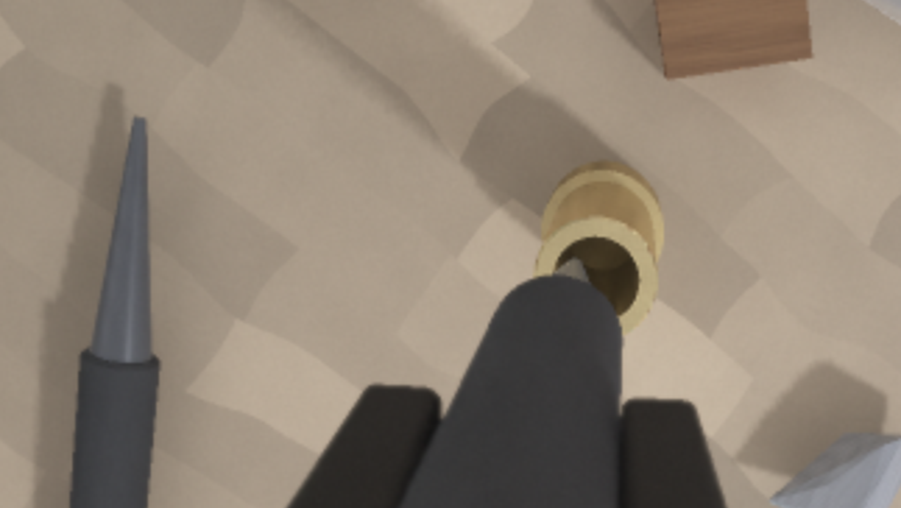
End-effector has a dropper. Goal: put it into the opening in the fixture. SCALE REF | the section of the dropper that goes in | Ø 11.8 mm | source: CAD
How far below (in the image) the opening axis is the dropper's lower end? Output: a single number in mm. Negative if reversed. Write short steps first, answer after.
Tip at (574, 266), opening at (596, 280)
Gap along the axis ≈ 7.0 mm
Pushed straight in, it lands at (576, 258)
Its miss has a component of 22.4 px toward the top of the picture
Scale that way ≈ 6.49 px/mm
Offset = 22.4 / 6.49 = 3.5 mm
=> -3.5
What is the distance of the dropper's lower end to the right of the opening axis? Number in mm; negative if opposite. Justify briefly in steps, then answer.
Tip at (574, 266), opening at (596, 280)
Gap along the axis ≈ 7.0 mm
Pushed straight in, it lands at (576, 258)
Its miss has a component of 18.9 px to the left
Scale that way ≈ 6.5 px/mm
Offset = 18.9 / 6.5 = 2.9 mm
=> -2.9
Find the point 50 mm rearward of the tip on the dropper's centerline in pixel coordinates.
(555, 344)
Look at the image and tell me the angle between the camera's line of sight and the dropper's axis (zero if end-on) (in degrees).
10°
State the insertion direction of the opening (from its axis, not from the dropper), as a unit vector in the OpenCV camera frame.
[-0.03, -0.34, 0.94]
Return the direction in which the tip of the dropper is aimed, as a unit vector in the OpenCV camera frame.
[-0.03, -0.34, 0.94]
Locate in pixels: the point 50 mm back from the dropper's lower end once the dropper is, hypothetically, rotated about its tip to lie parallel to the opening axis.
(555, 344)
